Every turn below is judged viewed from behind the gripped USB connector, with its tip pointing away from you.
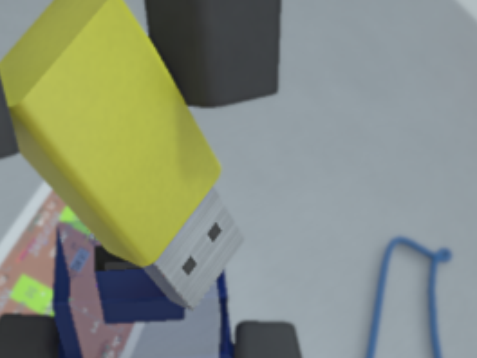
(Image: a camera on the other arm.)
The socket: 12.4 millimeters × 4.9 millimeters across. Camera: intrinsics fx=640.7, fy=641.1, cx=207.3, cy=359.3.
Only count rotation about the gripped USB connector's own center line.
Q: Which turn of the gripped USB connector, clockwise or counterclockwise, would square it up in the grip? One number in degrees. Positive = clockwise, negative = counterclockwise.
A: 12
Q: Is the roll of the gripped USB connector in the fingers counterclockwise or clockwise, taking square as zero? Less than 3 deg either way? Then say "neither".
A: Counterclockwise
